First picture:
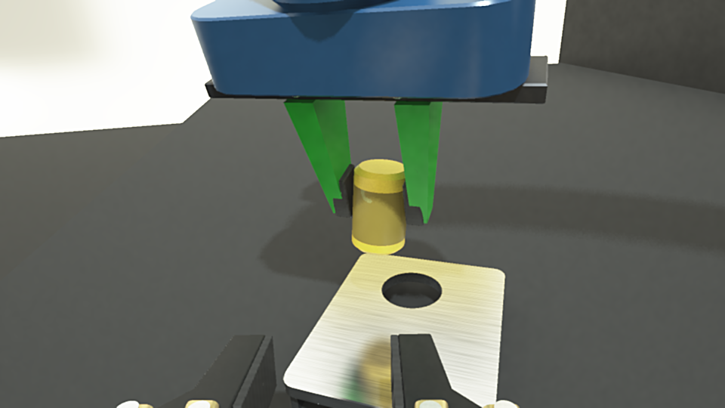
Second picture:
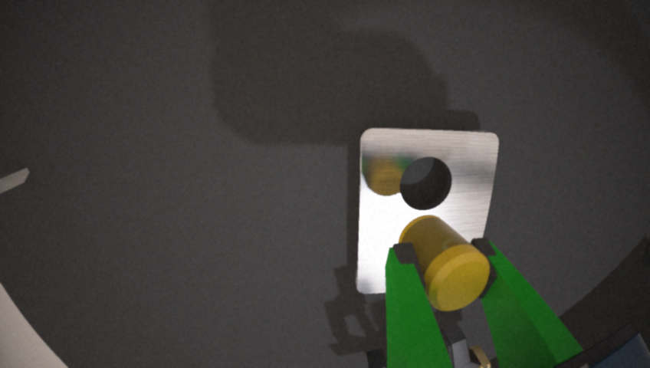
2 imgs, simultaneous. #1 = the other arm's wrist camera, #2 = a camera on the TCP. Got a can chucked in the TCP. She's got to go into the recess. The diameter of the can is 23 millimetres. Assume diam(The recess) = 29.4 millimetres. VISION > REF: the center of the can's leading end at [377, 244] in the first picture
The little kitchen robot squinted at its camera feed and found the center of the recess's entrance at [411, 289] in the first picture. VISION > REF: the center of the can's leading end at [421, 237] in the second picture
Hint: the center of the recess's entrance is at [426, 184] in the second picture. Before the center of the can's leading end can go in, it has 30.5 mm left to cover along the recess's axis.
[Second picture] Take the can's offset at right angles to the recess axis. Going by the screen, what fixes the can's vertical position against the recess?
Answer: Bring it higher
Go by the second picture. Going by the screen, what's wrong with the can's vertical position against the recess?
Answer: It's low
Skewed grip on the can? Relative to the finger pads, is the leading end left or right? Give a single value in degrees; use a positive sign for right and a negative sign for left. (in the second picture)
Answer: -5
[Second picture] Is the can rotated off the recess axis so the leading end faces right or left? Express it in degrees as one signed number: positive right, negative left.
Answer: -5
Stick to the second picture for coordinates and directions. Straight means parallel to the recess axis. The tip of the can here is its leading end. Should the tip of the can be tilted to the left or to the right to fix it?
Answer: The tip should be tilted to the right.
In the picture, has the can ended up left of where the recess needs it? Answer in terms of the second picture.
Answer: Yes
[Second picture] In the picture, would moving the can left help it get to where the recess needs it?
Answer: No
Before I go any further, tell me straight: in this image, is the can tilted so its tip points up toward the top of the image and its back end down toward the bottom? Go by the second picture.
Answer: No
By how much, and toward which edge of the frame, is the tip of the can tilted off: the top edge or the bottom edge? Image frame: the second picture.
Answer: 3° toward the bottom edge
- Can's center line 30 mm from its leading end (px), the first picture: [381, 179]
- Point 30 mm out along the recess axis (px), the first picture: [411, 234]
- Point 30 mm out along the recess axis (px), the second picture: [450, 207]
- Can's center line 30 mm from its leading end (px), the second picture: [455, 277]
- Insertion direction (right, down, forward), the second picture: [0.00, -0.32, 0.95]
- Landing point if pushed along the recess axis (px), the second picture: [403, 208]
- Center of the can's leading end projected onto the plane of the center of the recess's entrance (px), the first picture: [380, 301]
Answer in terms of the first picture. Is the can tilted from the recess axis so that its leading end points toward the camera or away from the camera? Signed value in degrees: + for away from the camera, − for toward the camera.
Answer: -1
